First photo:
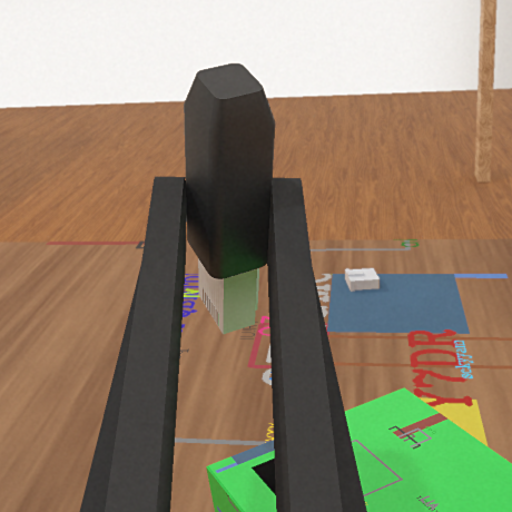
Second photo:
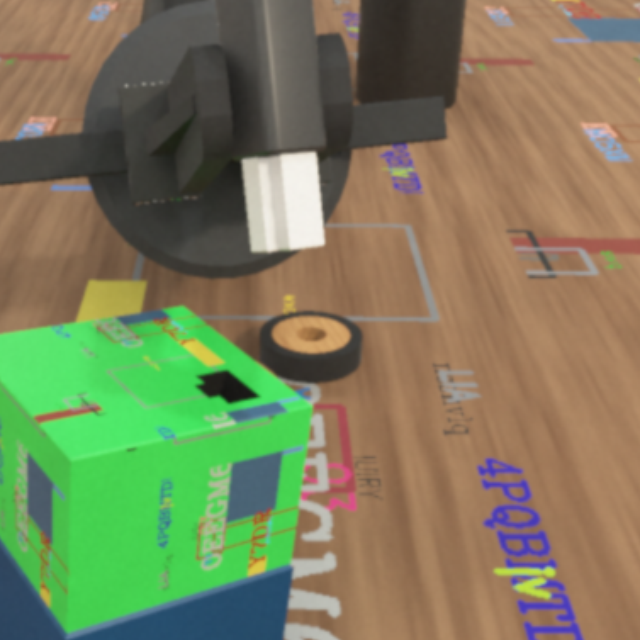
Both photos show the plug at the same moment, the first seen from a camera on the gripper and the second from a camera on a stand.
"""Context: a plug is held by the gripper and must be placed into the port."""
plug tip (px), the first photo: (226, 310)
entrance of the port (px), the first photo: (281, 476)
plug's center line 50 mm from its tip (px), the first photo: (229, 83)
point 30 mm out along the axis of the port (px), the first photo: (259, 339)
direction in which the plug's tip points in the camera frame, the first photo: [0.01, 0.77, 0.64]
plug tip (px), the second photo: (288, 248)
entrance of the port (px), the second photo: (228, 386)
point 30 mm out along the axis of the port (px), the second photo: (243, 232)
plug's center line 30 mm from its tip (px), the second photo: (269, 60)
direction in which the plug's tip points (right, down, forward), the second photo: [0.11, 0.98, 0.18]
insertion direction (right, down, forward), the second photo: [-0.10, 0.88, 0.47]
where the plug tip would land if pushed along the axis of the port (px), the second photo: (268, 415)
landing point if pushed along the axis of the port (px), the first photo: (249, 447)
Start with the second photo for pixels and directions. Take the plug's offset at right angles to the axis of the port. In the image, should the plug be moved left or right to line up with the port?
Left
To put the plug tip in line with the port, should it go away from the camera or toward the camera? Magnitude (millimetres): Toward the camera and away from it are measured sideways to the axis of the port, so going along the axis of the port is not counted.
away, 9.7 mm
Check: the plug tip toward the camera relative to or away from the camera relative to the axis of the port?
toward
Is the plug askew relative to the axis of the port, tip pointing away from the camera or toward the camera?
toward
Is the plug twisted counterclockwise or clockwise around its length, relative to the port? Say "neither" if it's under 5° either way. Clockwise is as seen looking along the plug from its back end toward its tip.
neither
